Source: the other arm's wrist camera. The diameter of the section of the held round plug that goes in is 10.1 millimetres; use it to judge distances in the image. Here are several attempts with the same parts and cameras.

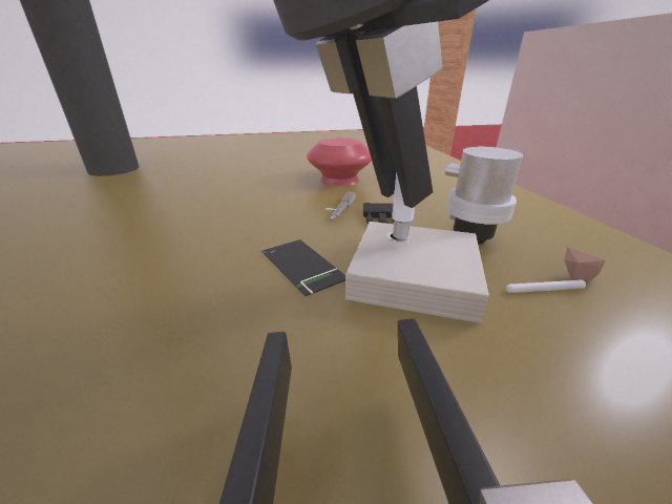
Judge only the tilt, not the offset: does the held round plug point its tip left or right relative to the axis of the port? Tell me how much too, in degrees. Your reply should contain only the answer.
0 degrees

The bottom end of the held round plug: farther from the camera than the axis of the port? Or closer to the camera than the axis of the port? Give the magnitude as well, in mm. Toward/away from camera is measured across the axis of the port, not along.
1 mm closer

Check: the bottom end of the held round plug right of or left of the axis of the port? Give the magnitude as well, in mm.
1 mm right

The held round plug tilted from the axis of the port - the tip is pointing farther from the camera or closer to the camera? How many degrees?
0 degrees

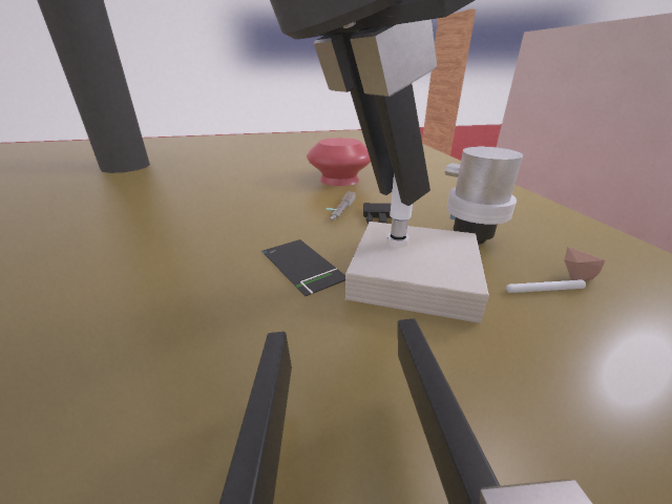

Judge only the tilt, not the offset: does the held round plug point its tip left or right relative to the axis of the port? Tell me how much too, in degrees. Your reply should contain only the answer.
0 degrees

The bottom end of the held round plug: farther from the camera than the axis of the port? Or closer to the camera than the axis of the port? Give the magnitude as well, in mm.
0 mm

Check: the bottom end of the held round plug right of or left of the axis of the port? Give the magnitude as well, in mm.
0 mm

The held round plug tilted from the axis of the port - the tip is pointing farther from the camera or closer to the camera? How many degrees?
0 degrees

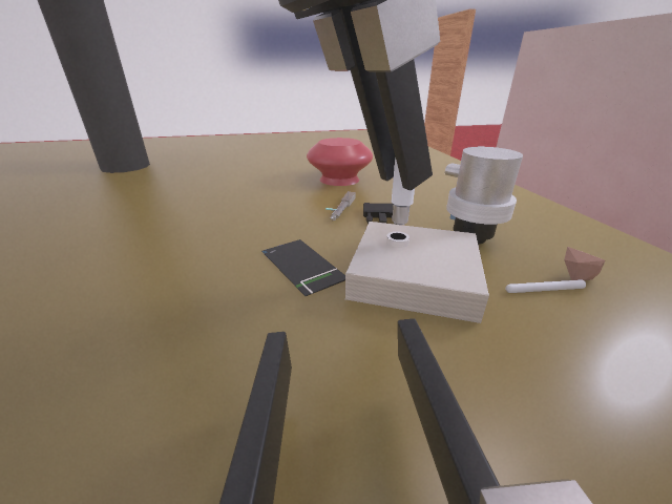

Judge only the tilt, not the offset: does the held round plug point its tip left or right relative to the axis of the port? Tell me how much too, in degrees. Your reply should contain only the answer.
0 degrees

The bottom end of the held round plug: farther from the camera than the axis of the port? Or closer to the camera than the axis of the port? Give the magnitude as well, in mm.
0 mm

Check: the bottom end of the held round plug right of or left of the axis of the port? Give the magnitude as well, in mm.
0 mm

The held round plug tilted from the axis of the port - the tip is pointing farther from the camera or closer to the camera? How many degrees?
0 degrees

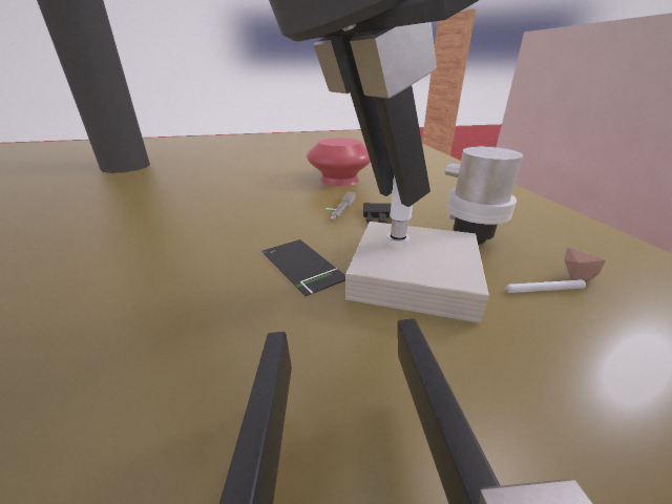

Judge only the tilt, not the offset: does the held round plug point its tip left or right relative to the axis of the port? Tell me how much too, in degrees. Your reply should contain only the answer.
0 degrees

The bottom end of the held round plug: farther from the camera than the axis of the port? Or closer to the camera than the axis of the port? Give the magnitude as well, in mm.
0 mm

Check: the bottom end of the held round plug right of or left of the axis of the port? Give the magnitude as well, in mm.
0 mm

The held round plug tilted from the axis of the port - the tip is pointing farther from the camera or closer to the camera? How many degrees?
0 degrees

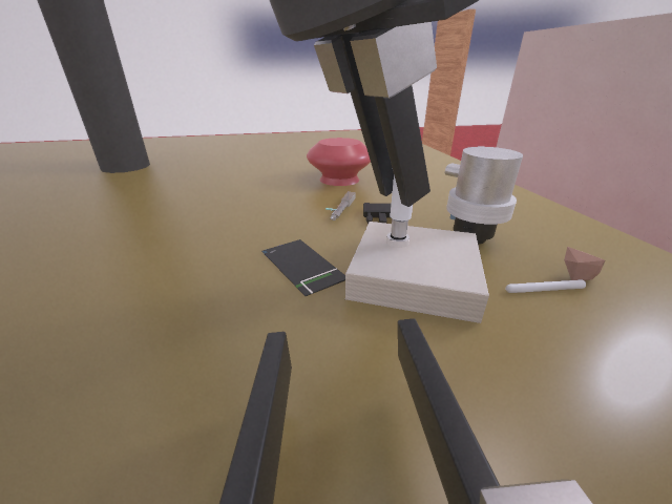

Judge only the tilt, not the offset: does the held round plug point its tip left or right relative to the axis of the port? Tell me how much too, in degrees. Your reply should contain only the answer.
0 degrees

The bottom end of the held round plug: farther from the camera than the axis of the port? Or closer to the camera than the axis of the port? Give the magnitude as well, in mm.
0 mm

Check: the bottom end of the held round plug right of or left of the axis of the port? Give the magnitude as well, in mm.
0 mm

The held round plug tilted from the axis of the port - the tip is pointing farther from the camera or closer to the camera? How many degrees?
0 degrees

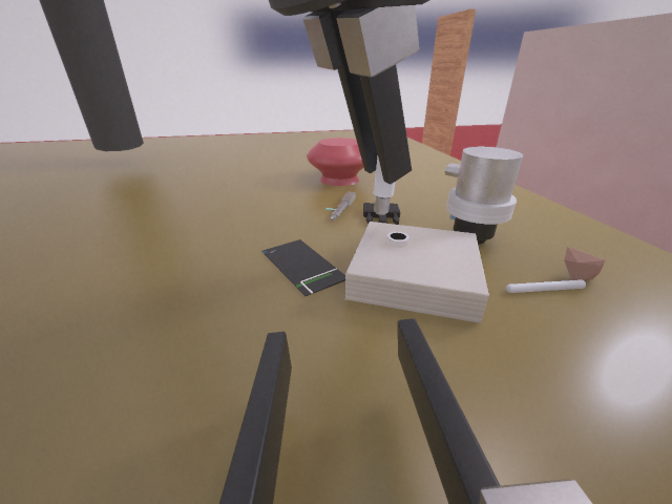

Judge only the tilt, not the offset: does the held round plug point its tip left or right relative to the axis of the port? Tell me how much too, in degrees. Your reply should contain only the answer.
3 degrees left

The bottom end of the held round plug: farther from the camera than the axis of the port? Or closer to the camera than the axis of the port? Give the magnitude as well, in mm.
15 mm farther

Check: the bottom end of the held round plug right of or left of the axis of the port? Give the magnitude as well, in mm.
13 mm left

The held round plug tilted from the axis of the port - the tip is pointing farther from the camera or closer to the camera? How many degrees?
3 degrees farther
